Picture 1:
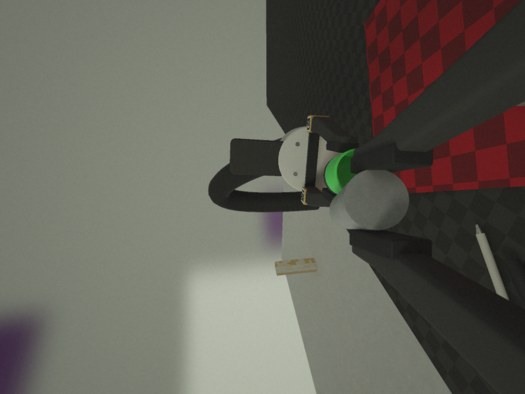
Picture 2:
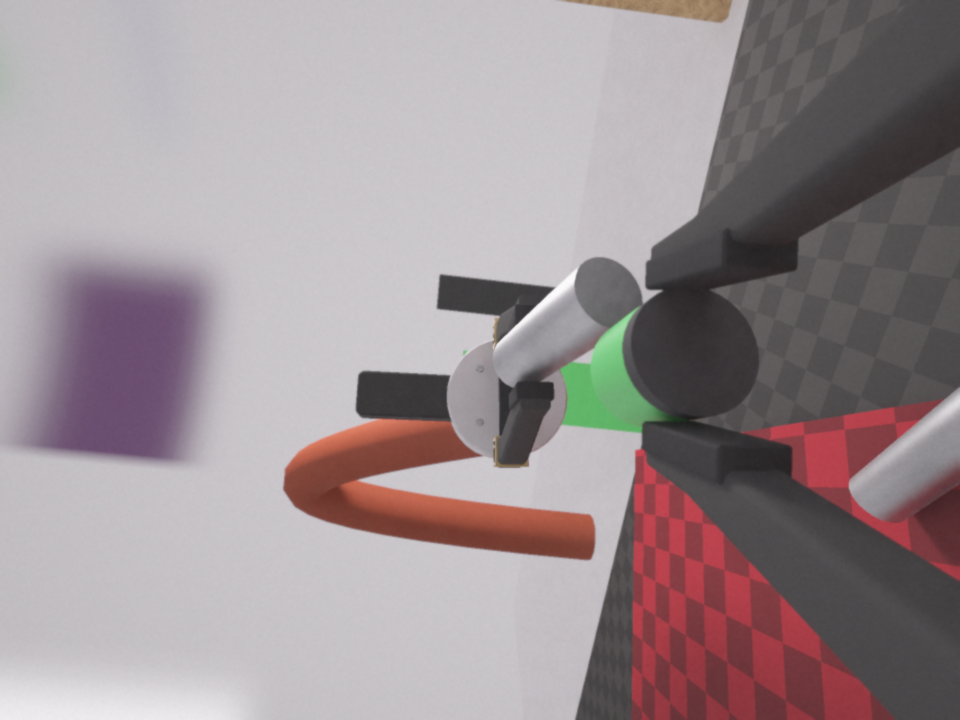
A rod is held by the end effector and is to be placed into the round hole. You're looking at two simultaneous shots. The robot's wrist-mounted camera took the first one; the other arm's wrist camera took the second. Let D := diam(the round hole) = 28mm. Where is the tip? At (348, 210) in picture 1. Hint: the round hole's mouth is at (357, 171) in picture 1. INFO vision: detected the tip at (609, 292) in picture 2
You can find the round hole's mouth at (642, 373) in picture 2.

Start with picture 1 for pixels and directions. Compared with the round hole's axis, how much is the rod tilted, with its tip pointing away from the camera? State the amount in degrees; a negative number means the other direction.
+12

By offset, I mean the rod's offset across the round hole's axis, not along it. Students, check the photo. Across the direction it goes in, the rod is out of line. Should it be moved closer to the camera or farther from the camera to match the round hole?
Farther

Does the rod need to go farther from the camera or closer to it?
Farther from the camera, by 10 mm.

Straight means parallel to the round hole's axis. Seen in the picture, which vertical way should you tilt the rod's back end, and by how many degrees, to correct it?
Down, 7°

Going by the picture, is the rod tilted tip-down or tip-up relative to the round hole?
tip-down

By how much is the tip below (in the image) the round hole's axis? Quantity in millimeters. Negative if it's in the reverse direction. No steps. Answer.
+24

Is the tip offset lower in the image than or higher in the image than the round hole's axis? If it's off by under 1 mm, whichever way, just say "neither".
Lower

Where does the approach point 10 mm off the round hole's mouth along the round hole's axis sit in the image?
(364, 170)

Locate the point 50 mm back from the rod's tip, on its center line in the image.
(365, 203)

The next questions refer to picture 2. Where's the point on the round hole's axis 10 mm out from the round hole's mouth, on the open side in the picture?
(628, 379)

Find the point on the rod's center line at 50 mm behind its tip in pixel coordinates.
(537, 347)

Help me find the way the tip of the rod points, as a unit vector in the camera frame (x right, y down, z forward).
[0.32, -0.31, -0.89]

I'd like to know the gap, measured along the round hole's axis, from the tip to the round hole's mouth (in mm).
3 mm

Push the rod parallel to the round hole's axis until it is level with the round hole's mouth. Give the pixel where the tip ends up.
(613, 288)

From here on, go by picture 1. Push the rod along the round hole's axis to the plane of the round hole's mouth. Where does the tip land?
(346, 210)
